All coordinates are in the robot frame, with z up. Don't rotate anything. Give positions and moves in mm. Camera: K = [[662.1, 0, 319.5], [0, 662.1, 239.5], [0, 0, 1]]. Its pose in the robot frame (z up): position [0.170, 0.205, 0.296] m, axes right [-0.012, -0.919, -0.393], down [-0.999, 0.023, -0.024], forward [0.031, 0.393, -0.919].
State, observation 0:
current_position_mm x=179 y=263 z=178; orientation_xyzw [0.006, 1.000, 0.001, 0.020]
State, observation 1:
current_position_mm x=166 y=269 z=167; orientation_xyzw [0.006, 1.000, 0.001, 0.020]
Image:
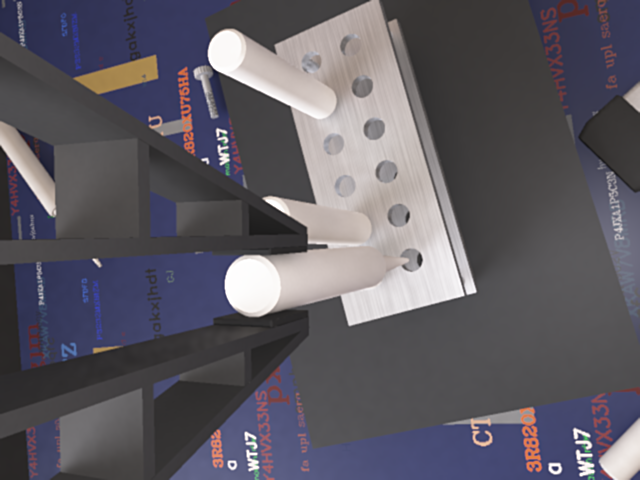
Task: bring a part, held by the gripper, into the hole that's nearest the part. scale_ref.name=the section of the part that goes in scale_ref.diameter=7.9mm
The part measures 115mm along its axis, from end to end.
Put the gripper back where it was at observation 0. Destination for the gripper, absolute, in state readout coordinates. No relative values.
x=179 y=263 z=178

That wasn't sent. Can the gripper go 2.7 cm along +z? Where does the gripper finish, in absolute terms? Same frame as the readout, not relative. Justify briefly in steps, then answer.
Now at x=166 y=269 z=167
Move by x=0 y=0 z=27
x: 166 + 0 = 166
y: 269 + 0 = 269
z: 167 + 27 = 194
Final answer: x=166 y=269 z=194

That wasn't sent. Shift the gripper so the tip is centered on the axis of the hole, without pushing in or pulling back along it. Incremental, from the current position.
x=0 y=-1 z=0
